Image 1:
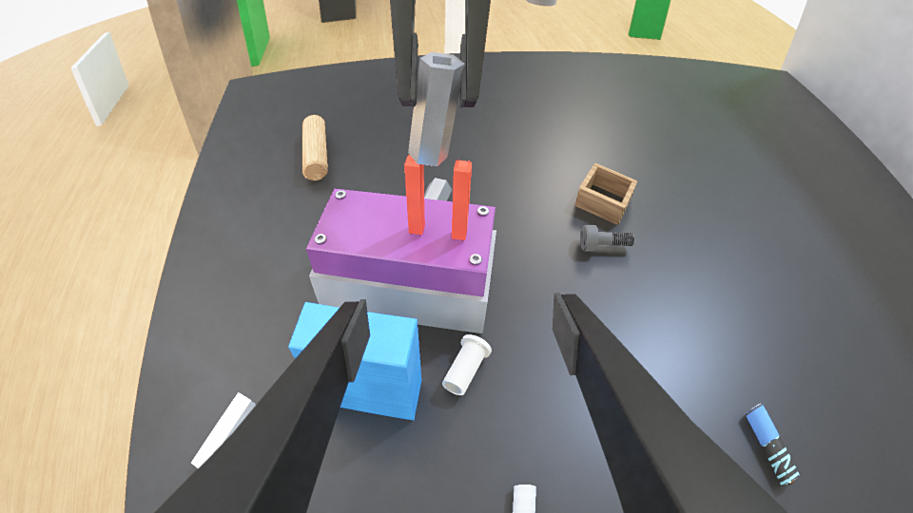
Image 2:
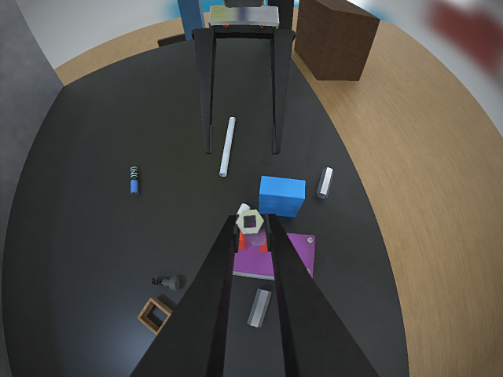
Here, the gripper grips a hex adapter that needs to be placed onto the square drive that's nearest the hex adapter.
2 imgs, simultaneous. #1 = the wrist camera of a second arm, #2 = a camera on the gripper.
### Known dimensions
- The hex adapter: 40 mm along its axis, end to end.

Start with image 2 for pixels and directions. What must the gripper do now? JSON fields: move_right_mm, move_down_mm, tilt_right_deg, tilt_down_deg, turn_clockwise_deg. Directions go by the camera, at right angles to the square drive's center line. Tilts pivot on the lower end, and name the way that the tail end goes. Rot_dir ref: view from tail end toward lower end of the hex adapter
{"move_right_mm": 5.4, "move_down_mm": 1.0, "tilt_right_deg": 7, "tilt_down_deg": -3, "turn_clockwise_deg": 9}
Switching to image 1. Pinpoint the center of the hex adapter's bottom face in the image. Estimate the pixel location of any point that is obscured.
(427, 155)
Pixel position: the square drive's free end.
(413, 158)
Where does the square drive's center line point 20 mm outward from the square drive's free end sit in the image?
(412, 114)
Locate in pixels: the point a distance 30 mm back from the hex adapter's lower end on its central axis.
(438, 85)
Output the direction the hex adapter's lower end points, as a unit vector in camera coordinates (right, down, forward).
[-0.15, 0.67, 0.72]
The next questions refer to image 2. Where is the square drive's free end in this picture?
(265, 238)
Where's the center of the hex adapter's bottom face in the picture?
(258, 236)
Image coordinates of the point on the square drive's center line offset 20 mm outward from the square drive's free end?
(267, 230)
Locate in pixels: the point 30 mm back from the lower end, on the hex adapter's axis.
(252, 226)
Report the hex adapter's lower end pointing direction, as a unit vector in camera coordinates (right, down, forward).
[0.16, 0.38, 0.91]
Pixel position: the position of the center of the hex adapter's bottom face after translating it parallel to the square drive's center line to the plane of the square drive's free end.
(258, 237)
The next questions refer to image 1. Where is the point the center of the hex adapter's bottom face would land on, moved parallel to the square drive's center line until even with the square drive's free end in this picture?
(427, 160)
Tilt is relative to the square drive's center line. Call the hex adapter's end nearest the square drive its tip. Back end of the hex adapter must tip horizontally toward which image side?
Left
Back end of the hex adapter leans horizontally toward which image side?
Right
